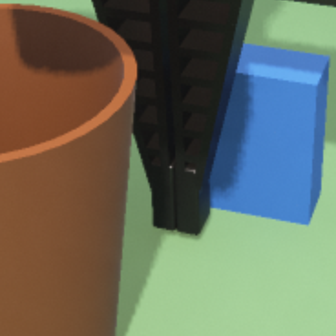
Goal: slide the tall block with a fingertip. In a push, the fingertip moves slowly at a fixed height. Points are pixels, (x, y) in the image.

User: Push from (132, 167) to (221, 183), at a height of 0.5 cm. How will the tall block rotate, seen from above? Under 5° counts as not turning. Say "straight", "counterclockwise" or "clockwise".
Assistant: straight
